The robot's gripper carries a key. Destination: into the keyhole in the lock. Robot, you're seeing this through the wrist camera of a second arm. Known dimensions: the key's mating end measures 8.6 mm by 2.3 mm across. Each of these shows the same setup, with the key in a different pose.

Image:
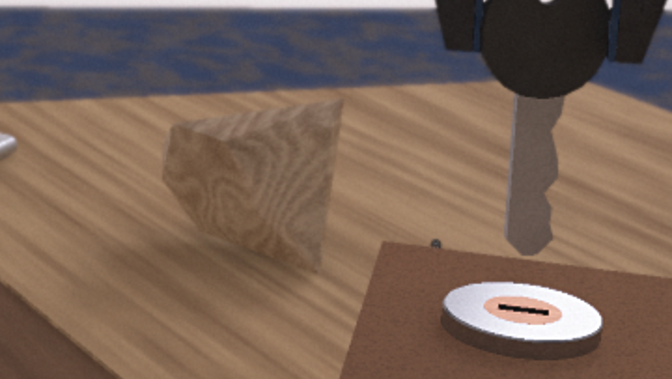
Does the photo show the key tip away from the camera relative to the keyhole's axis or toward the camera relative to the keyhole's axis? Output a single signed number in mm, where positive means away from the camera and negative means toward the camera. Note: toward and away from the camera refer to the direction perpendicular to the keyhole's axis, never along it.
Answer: -4
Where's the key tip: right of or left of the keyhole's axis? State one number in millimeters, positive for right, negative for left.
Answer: -1
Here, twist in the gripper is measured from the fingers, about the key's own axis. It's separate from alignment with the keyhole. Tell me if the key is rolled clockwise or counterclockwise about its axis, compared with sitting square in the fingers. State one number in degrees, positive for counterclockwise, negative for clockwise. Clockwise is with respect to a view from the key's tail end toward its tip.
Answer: 17
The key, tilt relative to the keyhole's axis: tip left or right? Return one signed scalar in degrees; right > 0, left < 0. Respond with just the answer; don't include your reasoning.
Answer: 3
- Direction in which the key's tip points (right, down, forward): [-0.06, 0.92, 0.39]
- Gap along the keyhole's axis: 12 mm

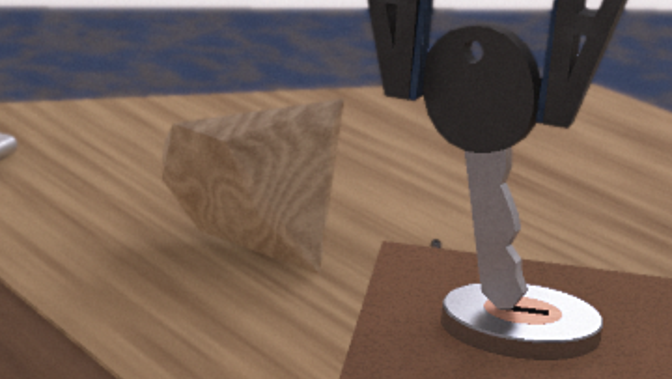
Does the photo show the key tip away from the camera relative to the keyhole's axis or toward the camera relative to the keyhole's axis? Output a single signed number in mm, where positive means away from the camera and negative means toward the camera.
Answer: -1
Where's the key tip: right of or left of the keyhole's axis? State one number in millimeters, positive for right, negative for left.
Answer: -3
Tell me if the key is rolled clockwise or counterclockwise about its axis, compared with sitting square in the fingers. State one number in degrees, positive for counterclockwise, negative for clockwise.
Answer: -16
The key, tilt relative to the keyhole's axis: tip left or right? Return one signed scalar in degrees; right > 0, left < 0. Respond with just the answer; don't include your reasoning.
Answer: 14
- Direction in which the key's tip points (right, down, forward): [0.12, 0.96, 0.25]
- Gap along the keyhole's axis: 1 mm

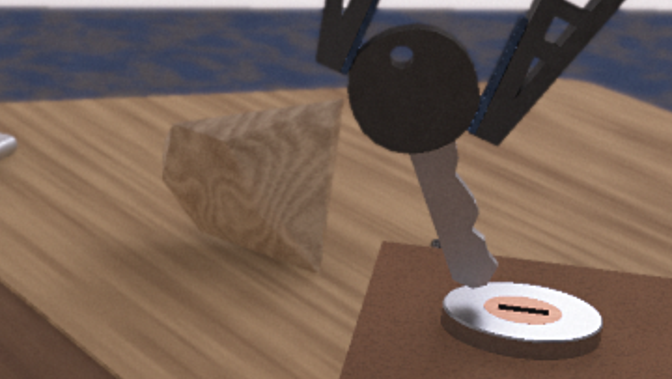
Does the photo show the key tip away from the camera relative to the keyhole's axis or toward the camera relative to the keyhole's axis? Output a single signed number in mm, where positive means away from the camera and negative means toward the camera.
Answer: 3
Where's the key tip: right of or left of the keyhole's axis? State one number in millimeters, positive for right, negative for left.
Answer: -9
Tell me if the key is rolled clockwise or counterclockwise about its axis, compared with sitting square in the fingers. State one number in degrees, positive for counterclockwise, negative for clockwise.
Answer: 7
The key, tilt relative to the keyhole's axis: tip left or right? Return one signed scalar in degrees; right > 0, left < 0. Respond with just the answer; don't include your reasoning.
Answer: 23
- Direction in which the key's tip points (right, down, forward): [0.28, 0.83, 0.48]
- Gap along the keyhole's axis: 3 mm

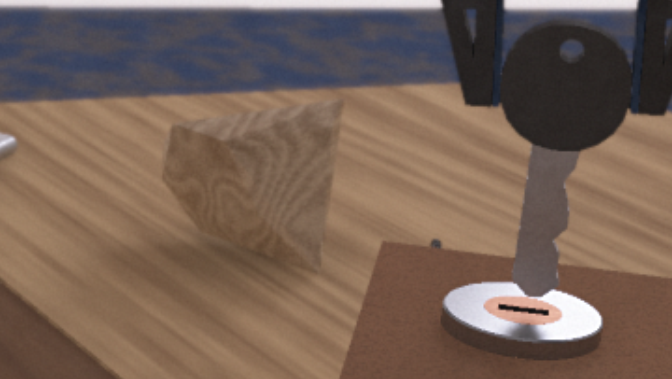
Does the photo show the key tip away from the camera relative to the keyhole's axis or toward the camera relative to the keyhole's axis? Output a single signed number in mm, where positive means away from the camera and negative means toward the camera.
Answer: 0
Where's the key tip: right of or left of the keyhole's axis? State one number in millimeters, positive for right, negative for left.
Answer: 1
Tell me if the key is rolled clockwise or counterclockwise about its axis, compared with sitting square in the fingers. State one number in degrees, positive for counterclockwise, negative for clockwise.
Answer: -1
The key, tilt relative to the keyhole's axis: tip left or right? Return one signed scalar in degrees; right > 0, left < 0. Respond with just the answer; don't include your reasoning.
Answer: -1
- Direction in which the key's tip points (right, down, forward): [-0.12, 0.88, 0.45]
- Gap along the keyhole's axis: 3 mm

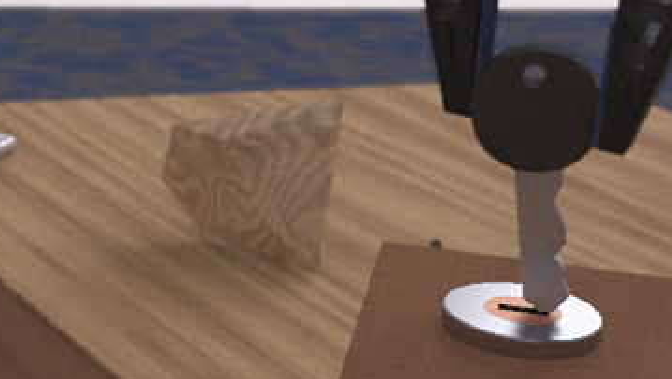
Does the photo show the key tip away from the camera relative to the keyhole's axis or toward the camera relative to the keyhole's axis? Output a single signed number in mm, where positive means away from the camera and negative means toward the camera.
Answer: 1
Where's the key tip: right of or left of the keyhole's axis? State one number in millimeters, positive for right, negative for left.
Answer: 4
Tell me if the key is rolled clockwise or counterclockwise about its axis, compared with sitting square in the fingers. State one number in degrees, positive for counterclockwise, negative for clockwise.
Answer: 17
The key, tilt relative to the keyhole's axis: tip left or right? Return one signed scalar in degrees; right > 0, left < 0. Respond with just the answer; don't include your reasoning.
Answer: 10
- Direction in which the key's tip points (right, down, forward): [0.07, 0.85, 0.53]
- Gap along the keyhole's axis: 1 mm

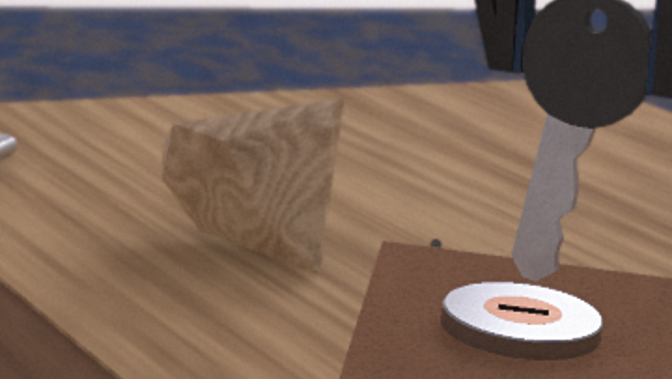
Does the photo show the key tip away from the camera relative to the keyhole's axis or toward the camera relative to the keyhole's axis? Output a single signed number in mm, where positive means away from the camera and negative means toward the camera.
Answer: -8
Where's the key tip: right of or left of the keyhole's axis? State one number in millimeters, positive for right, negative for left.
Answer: 1
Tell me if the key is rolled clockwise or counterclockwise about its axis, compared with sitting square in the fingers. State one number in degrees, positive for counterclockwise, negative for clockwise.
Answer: 0
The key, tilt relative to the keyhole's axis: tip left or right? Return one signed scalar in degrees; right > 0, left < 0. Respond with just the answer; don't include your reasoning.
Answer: -6
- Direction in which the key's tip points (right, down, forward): [-0.23, 0.90, 0.36]
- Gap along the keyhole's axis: 9 mm

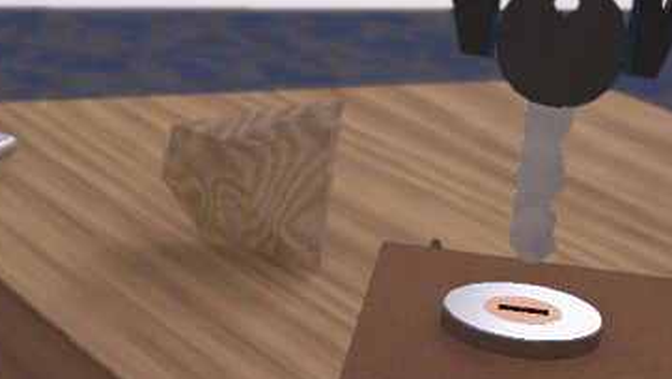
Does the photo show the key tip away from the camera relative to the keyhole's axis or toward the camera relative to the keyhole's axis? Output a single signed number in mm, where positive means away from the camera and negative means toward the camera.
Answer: 0
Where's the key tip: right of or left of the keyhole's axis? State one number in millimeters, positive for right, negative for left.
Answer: 0
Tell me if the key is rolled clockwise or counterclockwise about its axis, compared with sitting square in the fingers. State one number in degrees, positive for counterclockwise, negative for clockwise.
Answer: 0
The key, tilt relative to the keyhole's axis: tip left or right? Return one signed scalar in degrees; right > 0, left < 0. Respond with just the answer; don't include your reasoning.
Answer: 0
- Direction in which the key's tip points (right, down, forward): [-0.12, 0.93, 0.34]
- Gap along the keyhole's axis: 10 mm

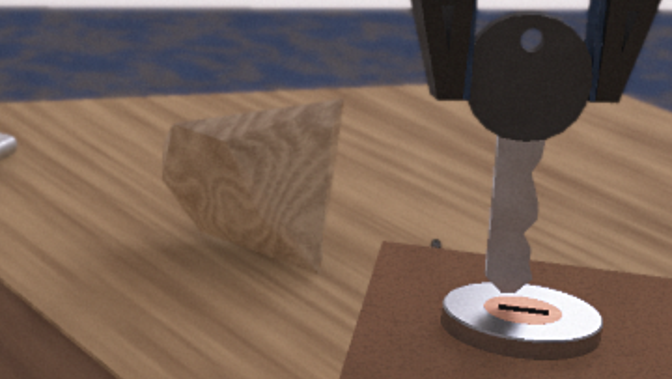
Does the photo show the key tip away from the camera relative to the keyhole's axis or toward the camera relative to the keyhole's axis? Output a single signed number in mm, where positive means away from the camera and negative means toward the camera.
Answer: 2
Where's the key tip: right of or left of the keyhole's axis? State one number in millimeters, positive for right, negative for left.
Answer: -3
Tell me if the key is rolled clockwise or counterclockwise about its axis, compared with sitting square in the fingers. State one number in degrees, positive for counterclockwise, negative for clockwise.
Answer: -10
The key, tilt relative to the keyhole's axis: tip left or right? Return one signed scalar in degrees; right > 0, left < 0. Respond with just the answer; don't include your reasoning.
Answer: 2
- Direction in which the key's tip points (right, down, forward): [-0.08, 0.93, 0.35]
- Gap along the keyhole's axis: 2 mm
